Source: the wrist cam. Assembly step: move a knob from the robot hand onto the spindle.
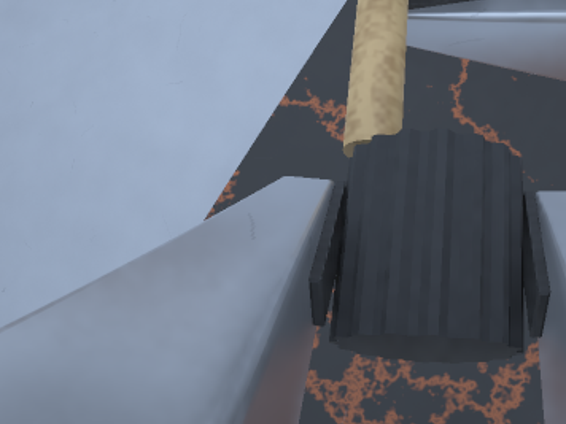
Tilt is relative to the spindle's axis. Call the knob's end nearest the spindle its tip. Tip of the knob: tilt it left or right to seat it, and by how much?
Left by 2°
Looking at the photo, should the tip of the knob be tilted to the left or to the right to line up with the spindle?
To the left.
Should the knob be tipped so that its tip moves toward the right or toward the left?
Its tip should move toward the left.
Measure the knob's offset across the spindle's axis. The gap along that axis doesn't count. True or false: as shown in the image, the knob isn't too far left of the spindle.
True
